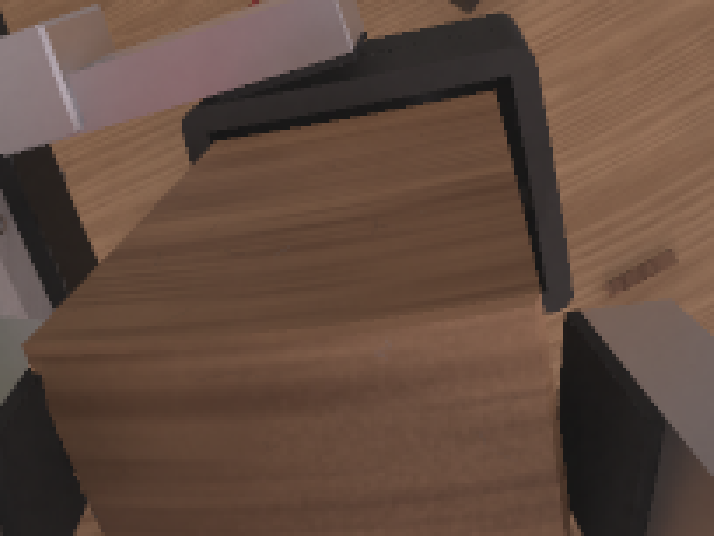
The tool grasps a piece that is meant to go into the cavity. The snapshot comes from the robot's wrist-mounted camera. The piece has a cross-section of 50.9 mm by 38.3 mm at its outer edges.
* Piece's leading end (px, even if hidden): [374, 215]
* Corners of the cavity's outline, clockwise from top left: [207, 131], [511, 75], [547, 292], [263, 333]
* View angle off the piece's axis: 23°
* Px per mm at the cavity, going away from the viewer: 5.0
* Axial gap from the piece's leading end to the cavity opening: 0.0002 m
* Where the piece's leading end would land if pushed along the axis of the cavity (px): [374, 215]
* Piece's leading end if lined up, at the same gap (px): [379, 217]
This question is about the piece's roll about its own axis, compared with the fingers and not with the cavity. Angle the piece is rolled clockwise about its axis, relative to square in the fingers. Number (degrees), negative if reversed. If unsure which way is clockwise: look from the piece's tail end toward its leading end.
-12
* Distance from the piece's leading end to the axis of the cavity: 0.0011 m
